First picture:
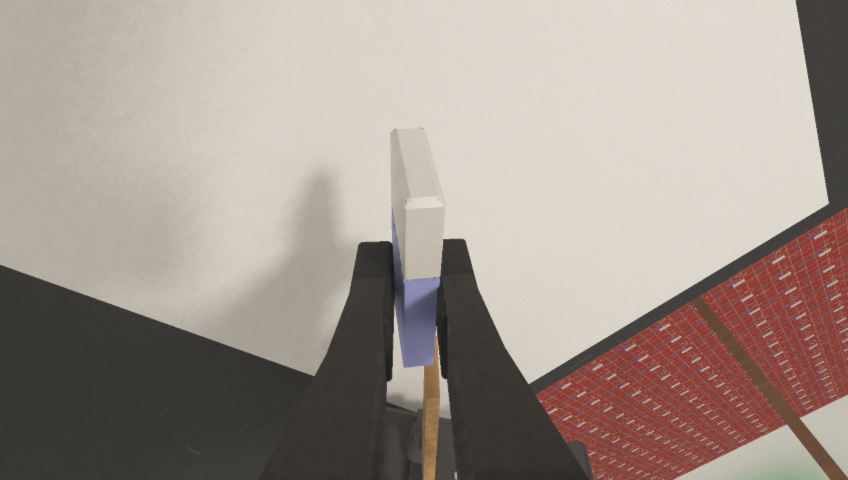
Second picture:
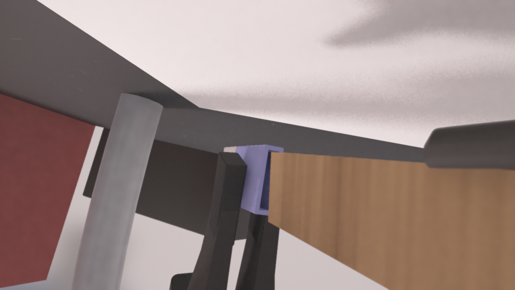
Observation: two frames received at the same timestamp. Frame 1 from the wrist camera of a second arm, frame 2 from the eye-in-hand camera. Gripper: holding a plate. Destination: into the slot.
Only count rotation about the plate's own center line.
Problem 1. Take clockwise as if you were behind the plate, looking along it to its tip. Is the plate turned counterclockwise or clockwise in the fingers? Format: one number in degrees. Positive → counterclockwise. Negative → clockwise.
-9
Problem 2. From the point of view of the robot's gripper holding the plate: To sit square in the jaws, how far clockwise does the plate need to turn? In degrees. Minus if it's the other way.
-9
